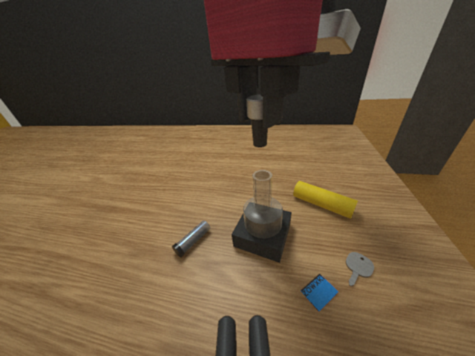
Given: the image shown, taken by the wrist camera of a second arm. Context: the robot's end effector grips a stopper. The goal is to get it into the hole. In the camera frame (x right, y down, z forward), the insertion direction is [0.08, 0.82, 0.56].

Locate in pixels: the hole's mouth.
(262, 175)
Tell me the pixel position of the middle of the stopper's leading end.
(260, 144)
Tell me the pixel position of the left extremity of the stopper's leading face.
(253, 144)
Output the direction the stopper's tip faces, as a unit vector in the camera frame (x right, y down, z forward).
[0.08, 0.82, 0.57]
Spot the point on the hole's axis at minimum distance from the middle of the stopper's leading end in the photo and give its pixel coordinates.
(261, 145)
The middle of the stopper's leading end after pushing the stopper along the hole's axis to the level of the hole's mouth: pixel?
(260, 174)
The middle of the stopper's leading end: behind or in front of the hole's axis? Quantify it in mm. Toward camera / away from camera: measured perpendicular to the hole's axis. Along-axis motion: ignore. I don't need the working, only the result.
2 mm behind
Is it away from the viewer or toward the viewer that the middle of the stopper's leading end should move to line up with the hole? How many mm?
2 mm toward
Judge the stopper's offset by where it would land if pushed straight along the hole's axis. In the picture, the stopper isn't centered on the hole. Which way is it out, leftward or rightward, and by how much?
Leftward, 2 mm
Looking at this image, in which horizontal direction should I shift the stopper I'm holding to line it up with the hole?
To the right.
